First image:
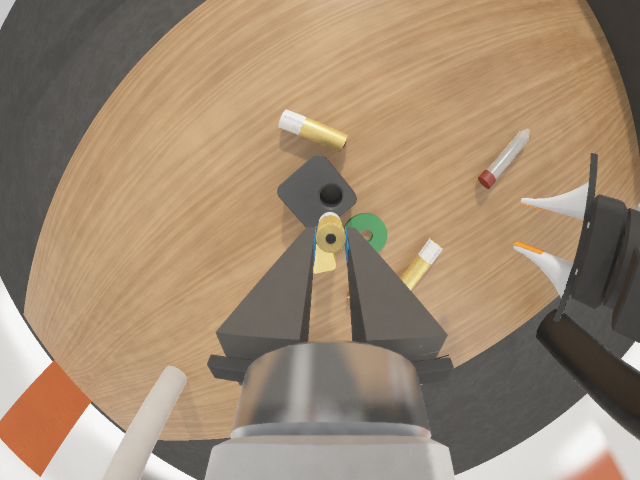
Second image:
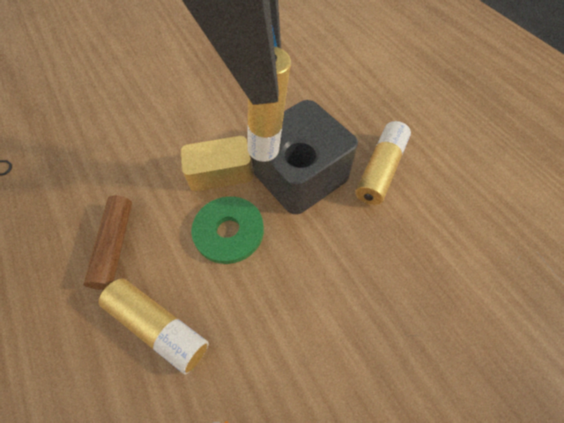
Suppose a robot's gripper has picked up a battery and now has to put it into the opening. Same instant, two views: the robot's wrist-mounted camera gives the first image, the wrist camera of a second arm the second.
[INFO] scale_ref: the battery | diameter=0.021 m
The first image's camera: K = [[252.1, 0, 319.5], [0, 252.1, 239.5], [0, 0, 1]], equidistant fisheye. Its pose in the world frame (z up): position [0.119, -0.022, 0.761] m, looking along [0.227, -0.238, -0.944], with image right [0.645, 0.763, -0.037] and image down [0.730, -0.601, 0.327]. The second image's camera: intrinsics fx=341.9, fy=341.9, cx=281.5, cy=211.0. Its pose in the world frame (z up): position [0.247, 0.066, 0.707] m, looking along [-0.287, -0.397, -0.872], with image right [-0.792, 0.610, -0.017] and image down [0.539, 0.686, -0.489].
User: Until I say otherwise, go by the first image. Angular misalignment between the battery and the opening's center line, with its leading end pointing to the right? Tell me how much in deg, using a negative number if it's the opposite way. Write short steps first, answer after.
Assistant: Leading end at (329,222)
50 mm back along its center line: (330,232)
If it were straight, that would be at (329,240)
The difference has a component of 0.5 px to the right
At about 1.31 px/mm, that's 0.5 / 1.31 = 0.4 mm
Its tail end leans asin(0.4 / 50) = 0° that way
Final answer: 0
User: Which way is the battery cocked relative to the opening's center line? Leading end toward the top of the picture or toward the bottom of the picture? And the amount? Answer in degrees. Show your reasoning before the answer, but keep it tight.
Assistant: Leading end at (329,222)
50 mm back along its center line: (330,232)
If it were straight, that would be at (329,240)
The difference has a component of 7.0 px toward the top of the picture
At about 1.24 px/mm, that's 7.0 / 1.24 = 5.6 mm
Its tail end leans asin(5.6 / 50) = 6° that way, so its leading end points toward the bottom of the picture
Final answer: down, 6 degrees
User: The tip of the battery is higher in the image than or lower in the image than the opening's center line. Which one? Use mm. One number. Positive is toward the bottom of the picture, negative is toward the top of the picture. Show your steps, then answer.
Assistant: Leading end at (329,222), opening at (331,196)
Gap along the axis ≈ 2.3 mm
Pushed straight in, it lands at (329,222)
Its miss has a component of 25.7 px toward the bottom of the picture
Scale that way ≈ 1.02 px/mm
Offset = 25.7 / 1.02 = 25.2 mm
Final answer: 25.2
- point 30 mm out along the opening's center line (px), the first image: (331,202)
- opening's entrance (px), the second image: (300,153)
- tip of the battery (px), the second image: (263,148)
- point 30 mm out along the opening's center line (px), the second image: (301,121)
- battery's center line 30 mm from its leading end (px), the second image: (265,116)
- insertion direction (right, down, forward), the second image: [0.02, 0.49, 0.87]
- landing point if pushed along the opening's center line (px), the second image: (263,151)
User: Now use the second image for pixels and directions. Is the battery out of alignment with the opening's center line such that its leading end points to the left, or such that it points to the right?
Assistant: left
